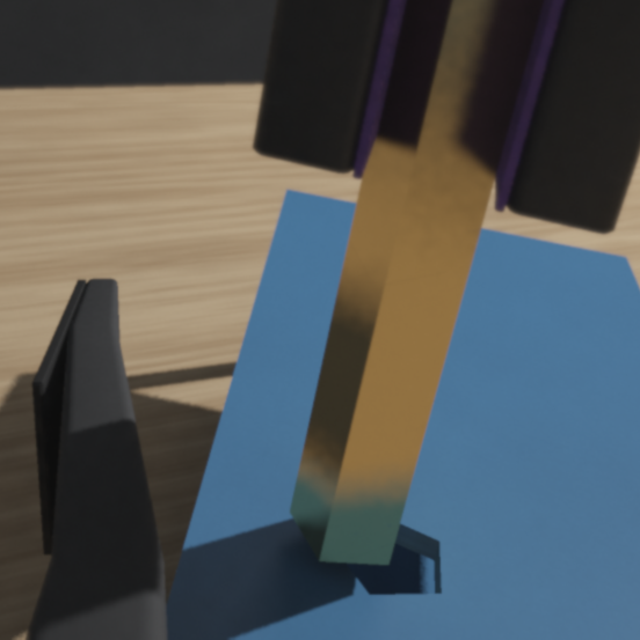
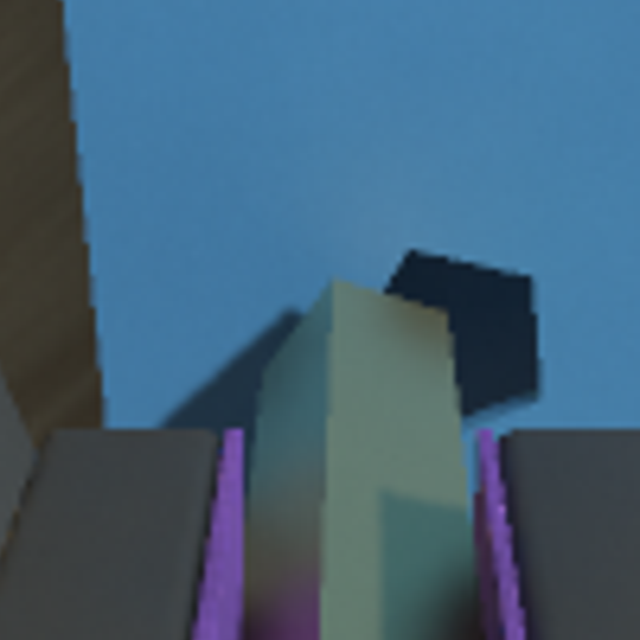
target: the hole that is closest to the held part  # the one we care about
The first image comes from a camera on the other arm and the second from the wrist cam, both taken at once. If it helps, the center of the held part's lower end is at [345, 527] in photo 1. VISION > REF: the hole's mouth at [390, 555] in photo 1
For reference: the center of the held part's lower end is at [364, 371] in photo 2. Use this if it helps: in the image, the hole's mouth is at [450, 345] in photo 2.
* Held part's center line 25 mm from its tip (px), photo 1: [388, 354]
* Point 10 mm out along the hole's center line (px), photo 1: [408, 491]
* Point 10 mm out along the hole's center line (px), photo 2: [455, 384]
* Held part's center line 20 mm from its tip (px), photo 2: [365, 455]
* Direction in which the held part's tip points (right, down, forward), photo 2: [-0.01, -0.18, 0.98]
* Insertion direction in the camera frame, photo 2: [-0.01, -0.18, 0.98]
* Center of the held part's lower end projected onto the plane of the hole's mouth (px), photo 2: [364, 359]
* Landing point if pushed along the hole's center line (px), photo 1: [341, 547]
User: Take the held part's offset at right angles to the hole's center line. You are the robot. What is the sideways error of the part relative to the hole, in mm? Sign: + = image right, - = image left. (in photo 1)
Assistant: -6.0 mm
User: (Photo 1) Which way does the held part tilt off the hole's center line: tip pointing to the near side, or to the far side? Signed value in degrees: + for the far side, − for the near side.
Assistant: 0.0
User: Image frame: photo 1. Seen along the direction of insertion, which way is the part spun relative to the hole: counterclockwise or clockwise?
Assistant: It's spun clockwise.
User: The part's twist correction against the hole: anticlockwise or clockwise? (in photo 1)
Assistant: The twist correction is anticlockwise.
